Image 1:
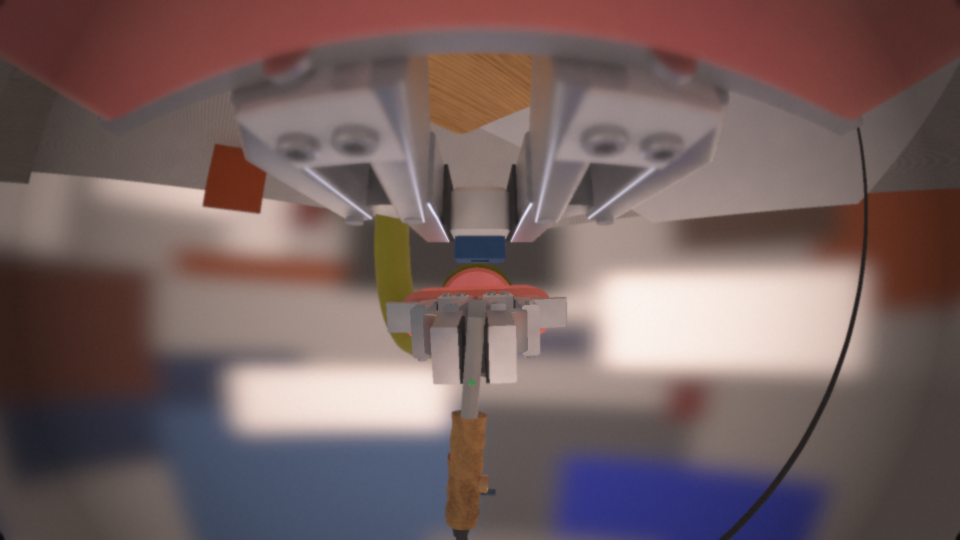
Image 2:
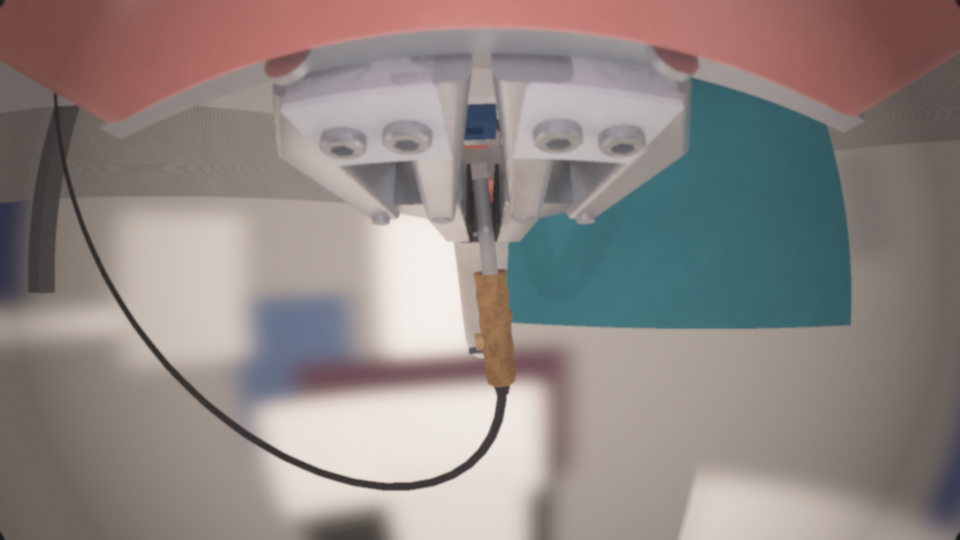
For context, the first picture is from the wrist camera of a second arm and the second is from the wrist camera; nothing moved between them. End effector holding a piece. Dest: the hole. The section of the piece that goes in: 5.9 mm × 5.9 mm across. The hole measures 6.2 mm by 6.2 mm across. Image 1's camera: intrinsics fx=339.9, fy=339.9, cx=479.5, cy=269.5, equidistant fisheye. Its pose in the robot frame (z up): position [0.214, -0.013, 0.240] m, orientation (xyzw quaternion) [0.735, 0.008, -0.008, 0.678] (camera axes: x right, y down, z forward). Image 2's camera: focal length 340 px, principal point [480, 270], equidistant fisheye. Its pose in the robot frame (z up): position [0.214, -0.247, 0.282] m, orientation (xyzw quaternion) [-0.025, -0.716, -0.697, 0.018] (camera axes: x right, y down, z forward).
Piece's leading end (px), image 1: [477, 301]
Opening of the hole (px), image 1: [479, 260]
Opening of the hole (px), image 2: [474, 131]
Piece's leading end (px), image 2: [477, 164]
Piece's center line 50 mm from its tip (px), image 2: [493, 301]
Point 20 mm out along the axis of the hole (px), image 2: [476, 181]
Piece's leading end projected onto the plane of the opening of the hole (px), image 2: [476, 130]
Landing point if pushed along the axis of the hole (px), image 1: [477, 261]
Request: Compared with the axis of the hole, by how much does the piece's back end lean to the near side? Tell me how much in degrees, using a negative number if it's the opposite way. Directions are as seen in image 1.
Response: 9
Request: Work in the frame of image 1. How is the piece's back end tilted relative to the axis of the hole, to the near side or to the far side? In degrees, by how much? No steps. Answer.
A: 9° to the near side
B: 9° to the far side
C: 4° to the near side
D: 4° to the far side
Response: A
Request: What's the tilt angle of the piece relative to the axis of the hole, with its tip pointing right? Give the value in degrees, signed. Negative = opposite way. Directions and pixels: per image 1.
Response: 4
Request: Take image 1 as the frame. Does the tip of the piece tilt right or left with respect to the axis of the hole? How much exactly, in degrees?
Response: Right, 4°
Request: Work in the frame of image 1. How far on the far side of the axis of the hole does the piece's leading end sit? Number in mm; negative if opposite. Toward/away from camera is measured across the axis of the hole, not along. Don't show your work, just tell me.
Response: 0.6
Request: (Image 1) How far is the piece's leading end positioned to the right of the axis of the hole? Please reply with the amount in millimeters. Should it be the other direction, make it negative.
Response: -0.8
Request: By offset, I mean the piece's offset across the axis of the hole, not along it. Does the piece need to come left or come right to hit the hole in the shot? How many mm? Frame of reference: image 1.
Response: Right, 0.8 mm
